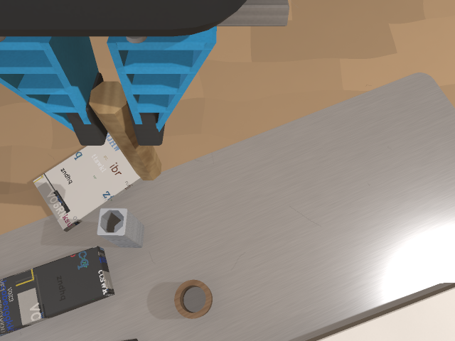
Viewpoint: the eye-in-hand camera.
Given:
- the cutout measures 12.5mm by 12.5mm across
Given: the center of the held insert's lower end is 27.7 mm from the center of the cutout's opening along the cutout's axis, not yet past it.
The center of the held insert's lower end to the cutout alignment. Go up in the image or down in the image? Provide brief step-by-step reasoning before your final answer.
Tip at (149, 168), cutout at (112, 221)
Gap along the axis ≈ 27.7 mm
Pushed straight in, it lands at (158, 185)
Its miss has a component of 35.5 px up in the image
Scale that way ≈ 1.75 px/mm
Offset = 35.5 / 1.75 = 20.3 mm
=> Down
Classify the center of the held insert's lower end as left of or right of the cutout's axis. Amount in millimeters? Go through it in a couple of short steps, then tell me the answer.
Tip at (149, 168), cutout at (112, 221)
Gap along the axis ≈ 27.7 mm
Pushed straight in, it lands at (158, 185)
Its miss has a component of 43.7 px right
Scale that way ≈ 1.8 px/mm
Offset = 43.7 / 1.8 = 24.3 mm
=> 24.3 mm right
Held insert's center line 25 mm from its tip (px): (137, 148)
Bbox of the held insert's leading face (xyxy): [136, 157, 161, 180]
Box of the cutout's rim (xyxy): [100, 210, 123, 232]
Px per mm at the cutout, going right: 1.8
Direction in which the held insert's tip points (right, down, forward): [0.00, 0.34, 0.94]
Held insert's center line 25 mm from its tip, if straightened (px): (137, 148)
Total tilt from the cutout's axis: 0 deg
